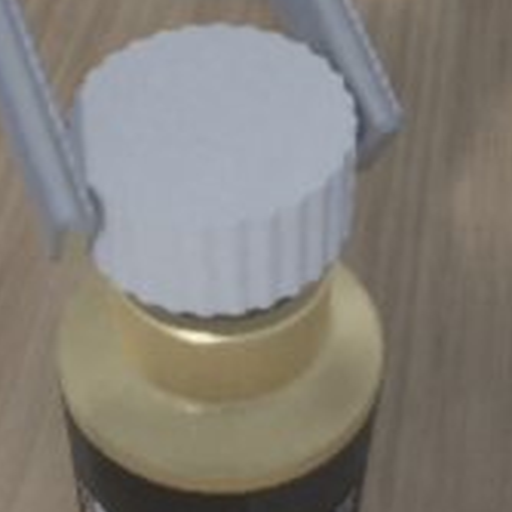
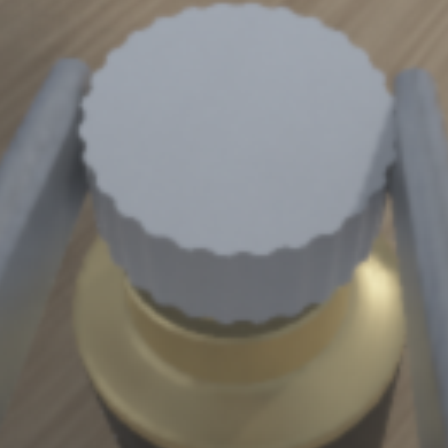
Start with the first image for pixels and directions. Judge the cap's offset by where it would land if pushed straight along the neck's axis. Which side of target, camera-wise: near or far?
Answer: Near.

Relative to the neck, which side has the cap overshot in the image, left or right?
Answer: Left

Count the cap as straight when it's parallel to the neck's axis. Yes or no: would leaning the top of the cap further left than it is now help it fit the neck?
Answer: no

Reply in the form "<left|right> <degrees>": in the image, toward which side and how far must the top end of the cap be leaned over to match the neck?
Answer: right 2
